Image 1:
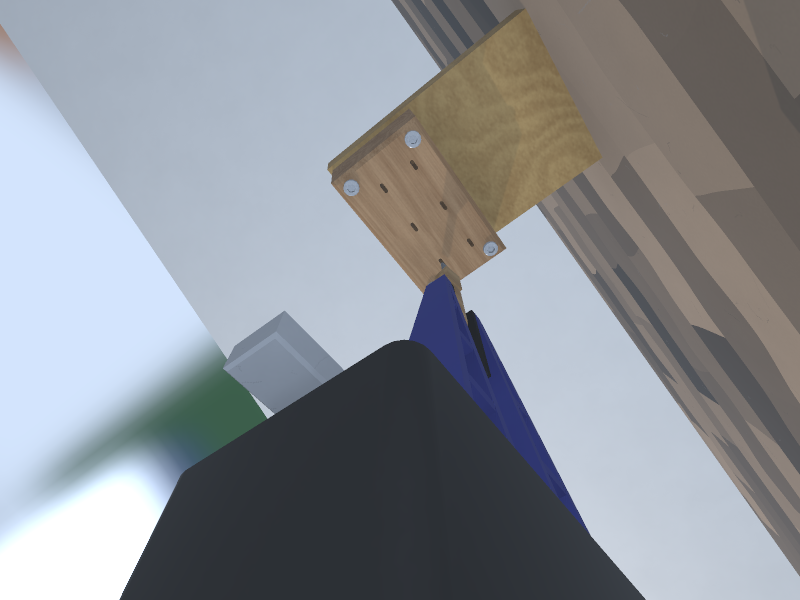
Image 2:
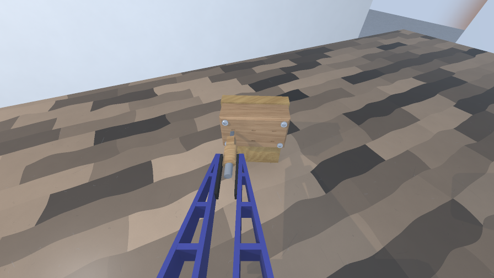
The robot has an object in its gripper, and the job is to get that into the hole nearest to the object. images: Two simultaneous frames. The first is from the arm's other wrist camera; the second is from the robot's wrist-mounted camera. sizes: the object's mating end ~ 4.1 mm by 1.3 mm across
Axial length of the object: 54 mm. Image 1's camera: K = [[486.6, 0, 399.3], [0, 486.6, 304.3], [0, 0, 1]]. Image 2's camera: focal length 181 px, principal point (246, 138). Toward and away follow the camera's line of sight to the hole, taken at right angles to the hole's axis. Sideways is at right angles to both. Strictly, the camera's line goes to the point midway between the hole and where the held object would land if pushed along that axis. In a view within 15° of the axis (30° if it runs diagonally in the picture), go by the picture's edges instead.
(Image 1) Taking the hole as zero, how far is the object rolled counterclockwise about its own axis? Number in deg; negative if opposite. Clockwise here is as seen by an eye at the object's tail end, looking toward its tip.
11

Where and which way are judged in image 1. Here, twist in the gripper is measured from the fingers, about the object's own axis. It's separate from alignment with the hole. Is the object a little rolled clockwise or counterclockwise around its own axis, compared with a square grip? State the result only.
Counterclockwise

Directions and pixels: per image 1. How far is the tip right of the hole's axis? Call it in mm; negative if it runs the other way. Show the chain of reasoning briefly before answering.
Tip at (444, 265), hole at (442, 262)
Gap along the axis ≈ 2.1 mm
Pushed straight in, it lands at (443, 263)
Its miss has a component of 1.1 px right
Scale that way ≈ 2.4 px/mm
Offset = 1.1 / 2.4 = 0.5 mm
Answer: 0.5

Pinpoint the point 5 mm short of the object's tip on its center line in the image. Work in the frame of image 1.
(445, 270)

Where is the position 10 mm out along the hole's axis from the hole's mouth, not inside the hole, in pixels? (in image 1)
(446, 272)

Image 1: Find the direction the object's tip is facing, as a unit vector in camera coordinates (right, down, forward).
[0.00, -0.49, 0.87]

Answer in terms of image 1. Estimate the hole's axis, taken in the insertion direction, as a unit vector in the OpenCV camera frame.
[-0.09, -0.48, 0.87]

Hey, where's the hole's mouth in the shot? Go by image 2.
(233, 129)

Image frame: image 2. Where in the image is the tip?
(232, 131)

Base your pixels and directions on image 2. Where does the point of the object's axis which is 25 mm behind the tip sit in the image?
(230, 149)

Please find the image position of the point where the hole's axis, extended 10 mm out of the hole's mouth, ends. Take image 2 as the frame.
(232, 137)

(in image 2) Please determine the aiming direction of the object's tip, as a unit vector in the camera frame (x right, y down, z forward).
[0.00, -0.65, 0.76]

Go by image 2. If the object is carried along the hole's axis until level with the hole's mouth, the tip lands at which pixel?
(232, 130)

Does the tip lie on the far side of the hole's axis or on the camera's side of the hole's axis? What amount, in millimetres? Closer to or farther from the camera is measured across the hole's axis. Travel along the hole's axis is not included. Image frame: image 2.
0.4 mm to the far side
